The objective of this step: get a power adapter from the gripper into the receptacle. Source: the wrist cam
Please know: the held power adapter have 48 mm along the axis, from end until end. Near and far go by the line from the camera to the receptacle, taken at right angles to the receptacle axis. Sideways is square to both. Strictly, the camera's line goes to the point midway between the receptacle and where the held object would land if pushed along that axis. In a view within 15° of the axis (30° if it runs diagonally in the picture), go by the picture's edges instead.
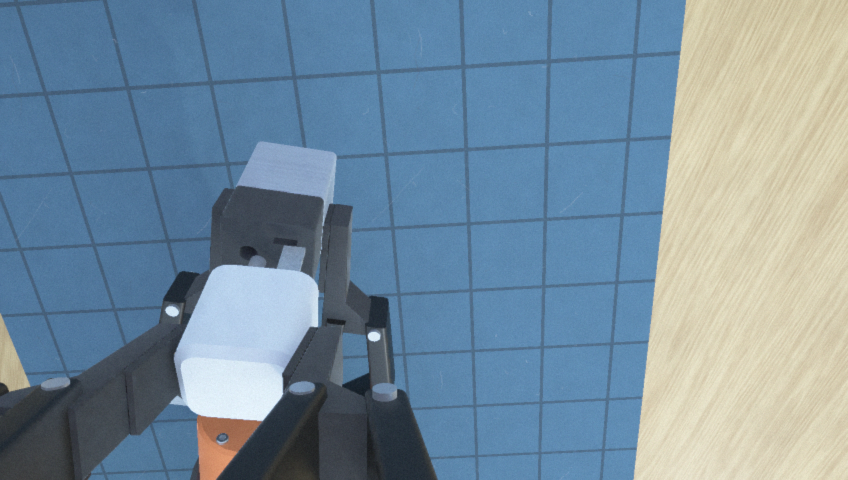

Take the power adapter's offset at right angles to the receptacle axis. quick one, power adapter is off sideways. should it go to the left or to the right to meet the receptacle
to the left
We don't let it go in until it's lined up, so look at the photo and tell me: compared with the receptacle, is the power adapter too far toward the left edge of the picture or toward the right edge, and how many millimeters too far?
Toward the right edge, 3.6 mm
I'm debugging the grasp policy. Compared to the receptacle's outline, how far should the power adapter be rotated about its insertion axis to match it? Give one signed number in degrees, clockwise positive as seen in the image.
2°
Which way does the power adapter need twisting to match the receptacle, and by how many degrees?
Clockwise, 2°
